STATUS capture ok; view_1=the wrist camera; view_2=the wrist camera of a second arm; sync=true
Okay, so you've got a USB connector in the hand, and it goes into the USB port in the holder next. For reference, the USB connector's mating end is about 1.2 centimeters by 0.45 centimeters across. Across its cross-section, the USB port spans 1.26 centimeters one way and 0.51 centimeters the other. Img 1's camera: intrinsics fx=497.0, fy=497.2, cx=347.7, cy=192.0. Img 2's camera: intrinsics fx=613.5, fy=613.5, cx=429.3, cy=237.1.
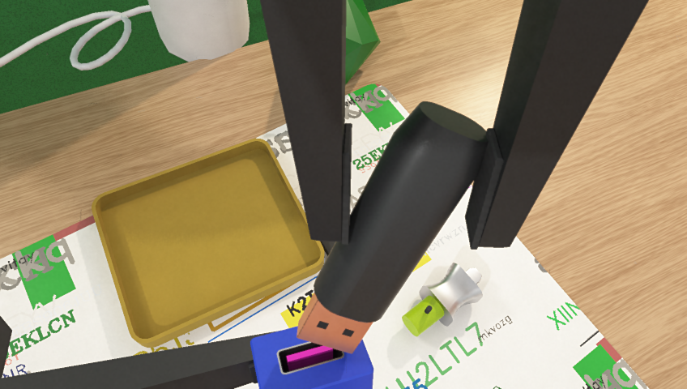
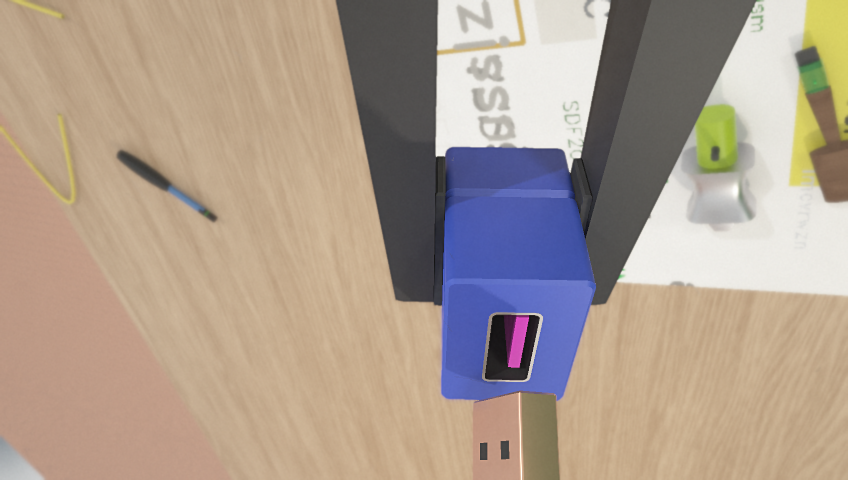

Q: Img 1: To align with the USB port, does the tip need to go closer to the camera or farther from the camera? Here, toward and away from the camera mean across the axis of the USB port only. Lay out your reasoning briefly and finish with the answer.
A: Img 1: tip at (325, 337), USB port at (310, 354)
Img 2: tip at (511, 397), USB port at (510, 349)
Let g be the gap along the axis, d the offset away from img 1's camera, and s the offset to the right in img 1
s ≈ 3.2 mm
In img 1 it looks 2.7 mm out along the axis: 0.52 g + 0.86 d - 0.02 s = 2.7
In img 2 it looks 5.3 mm out along the axis: 0.82 g + 0.2 d + 0.54 s = 5.3
Solving: g = 4.2 mm, d = 0.7 mm
Answer: Closer
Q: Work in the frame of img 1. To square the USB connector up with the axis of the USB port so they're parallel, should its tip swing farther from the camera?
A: Yes
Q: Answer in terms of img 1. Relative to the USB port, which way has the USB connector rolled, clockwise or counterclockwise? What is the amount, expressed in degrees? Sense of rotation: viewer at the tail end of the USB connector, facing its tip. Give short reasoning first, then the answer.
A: Across its tip, its midline runs from (297, 329) to (352, 345)
Matched to the USB port, that would run from (297, 338) to (350, 337)
So it's rolled about 20° clockwise
Answer: Clockwise, 20°
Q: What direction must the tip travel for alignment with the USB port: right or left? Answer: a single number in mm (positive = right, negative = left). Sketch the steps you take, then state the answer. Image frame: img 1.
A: Tip at (325, 337), USB port at (310, 354)
Gap along the axis ≈ 4.2 mm
Pushed straight in, it lands at (325, 349)
Its miss has a component of 15.5 px right
Scale that way ≈ 4.87 px/mm
Offset = 15.5 / 4.87 = 3.2 mm
Answer: -3.2
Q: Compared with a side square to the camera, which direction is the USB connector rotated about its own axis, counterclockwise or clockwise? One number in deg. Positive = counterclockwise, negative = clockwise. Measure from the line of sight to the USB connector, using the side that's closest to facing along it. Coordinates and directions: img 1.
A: 21
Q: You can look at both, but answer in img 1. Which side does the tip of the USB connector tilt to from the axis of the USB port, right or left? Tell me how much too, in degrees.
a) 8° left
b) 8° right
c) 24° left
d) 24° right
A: c
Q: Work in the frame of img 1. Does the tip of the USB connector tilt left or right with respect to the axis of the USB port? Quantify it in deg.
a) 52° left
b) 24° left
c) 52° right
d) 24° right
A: b
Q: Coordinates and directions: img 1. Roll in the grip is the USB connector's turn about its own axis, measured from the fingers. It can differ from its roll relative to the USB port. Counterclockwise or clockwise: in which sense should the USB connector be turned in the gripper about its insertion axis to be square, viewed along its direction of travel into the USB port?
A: Clockwise
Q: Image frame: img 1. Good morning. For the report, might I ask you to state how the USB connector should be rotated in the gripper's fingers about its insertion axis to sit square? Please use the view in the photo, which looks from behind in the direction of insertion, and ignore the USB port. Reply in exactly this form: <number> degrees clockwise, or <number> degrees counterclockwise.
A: 2 degrees clockwise
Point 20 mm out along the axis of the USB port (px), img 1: (304, 293)
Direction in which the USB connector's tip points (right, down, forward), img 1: [-0.39, 0.76, 0.51]
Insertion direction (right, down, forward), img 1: [0.00, 0.75, 0.66]
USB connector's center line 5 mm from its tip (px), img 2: (512, 444)
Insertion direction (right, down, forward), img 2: [0.02, -0.70, 0.71]
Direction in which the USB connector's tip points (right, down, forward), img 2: [0.03, -0.93, 0.36]
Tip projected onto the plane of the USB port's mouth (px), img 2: (509, 365)
